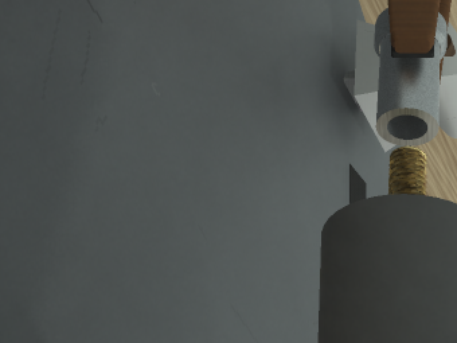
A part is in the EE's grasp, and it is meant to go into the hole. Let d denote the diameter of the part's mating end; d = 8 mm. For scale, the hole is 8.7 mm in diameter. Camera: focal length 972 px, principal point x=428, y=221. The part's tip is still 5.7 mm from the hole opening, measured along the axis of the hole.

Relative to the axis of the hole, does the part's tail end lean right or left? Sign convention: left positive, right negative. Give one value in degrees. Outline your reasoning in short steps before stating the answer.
Leading end at x=408, y=156
30 mm back along its center line: x=405, y=281
If it were straight, that would be at x=403, y=281
The difference has a component of 1.5 px right
At about 5.14 px/mm, that's 1.5 / 5.14 = 0.3 mm
Its tail end leans asin(0.3 / 30) = 1° that way, so its leading end points left
Answer: -1
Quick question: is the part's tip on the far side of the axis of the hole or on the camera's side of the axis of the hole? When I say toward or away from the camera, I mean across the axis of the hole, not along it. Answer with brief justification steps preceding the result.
Leading end at x=408, y=156, hole at x=407, y=127
Gap along the axis ≈ 5.7 mm
Pushed straight in, it lands at x=408, y=134
Its miss has a component of 7.0 px away from the camera
Scale that way ≈ 2.85 px/mm
Offset = 7.0 / 2.85 = 2.5 mm
Answer: far side
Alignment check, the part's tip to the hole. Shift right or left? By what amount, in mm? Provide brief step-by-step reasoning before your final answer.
Leading end at x=408, y=156, hole at x=407, y=127
Gap along the axis ≈ 5.7 mm
Pushed straight in, it lands at x=408, y=134
Its miss has a component of 1.8 px right
Scale that way ≈ 4.69 px/mm
Offset = 1.8 / 4.69 = 0.4 mm
Answer: 0.4 mm left
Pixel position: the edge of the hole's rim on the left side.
x=386, y=126
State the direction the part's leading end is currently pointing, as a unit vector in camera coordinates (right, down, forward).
[0.01, -0.85, 0.53]
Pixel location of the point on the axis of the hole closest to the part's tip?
x=406, y=149
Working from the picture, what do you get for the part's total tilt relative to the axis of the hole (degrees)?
1
